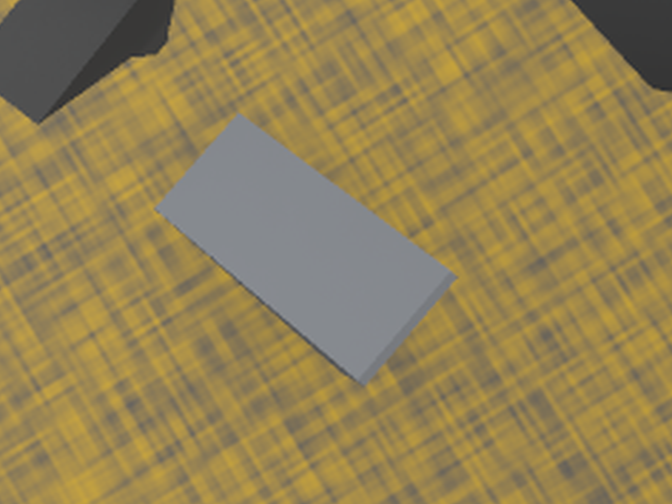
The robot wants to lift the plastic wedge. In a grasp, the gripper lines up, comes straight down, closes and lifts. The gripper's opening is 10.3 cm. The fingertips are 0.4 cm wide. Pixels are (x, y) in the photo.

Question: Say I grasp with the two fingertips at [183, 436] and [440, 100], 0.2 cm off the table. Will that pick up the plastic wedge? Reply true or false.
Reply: true
